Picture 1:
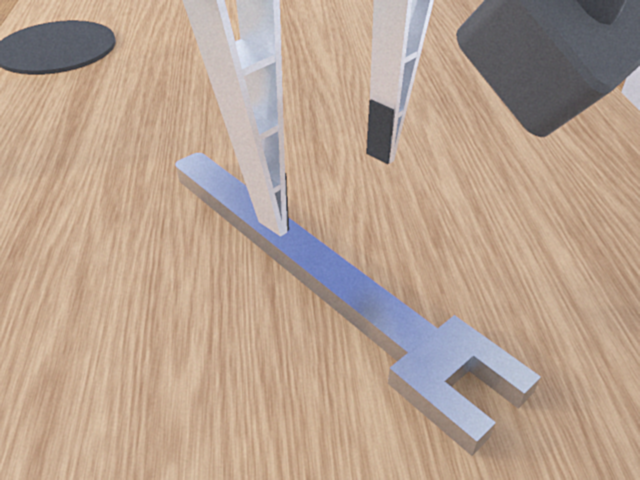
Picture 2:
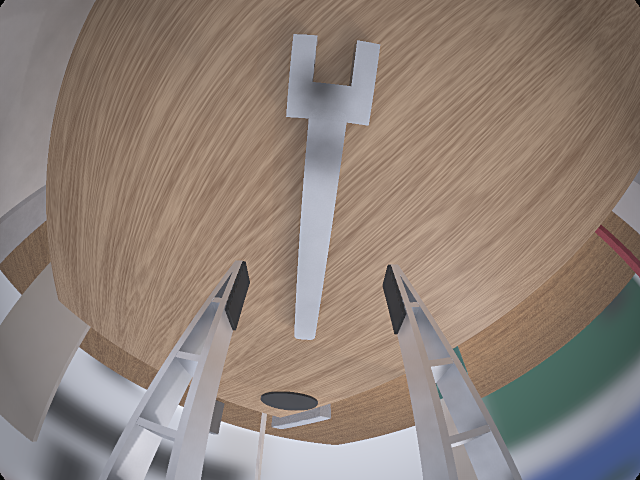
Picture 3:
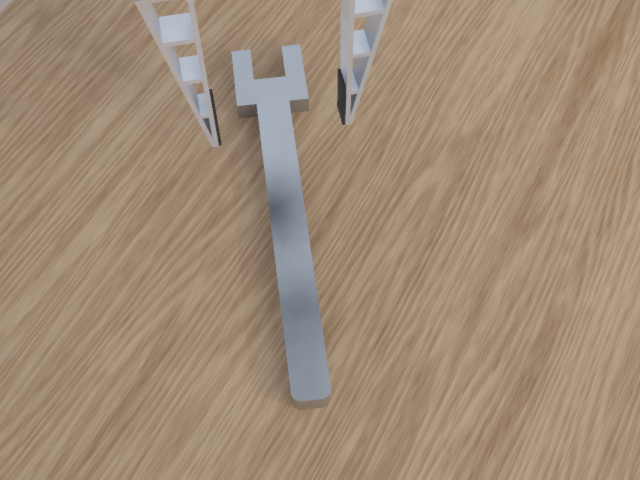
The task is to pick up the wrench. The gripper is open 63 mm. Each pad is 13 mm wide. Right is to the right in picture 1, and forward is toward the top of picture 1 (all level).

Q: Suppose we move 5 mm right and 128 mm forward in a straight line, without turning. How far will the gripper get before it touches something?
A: All the way
